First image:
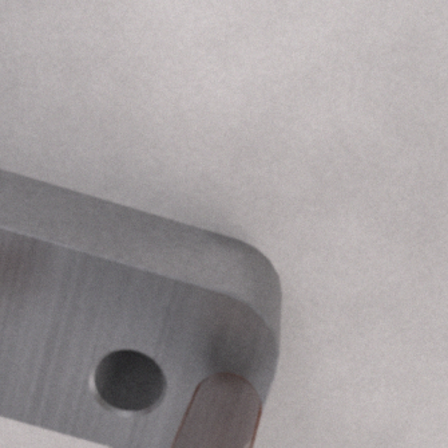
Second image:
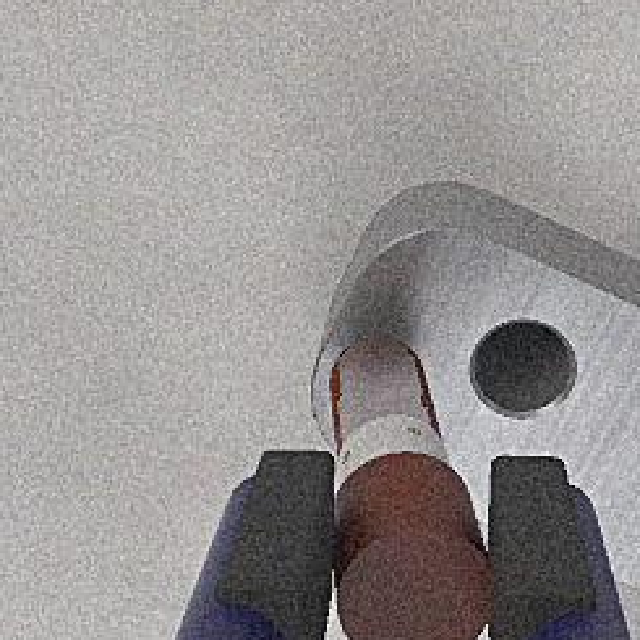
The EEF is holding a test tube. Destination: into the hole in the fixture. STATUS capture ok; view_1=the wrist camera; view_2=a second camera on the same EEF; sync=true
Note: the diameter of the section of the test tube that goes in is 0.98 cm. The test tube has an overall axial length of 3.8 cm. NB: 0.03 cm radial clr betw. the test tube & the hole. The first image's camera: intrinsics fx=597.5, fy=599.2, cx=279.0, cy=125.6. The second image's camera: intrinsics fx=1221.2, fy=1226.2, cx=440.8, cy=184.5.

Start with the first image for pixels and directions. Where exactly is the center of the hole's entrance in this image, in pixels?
[127, 383]
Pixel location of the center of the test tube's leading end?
[228, 400]
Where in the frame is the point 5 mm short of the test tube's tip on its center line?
[219, 426]
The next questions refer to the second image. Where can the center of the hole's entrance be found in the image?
[523, 369]
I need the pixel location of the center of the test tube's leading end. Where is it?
[376, 377]
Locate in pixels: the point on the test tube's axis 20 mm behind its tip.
[394, 475]
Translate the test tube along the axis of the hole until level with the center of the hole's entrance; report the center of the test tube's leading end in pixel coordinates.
[378, 359]
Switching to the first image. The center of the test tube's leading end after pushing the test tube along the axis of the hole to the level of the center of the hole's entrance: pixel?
[232, 379]
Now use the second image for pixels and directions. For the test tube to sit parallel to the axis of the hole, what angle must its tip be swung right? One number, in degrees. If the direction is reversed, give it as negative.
+7
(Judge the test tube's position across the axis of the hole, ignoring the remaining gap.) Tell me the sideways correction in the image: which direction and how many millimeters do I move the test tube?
Right, 15.3 mm
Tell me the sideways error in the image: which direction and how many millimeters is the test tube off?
Left, 15.3 mm
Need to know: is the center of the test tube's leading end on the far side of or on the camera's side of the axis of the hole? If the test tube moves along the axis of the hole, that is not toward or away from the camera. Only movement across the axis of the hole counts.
camera's side
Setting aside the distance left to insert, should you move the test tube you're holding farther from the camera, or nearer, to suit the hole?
Farther
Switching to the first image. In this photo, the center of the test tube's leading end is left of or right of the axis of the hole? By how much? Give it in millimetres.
14.4 mm right
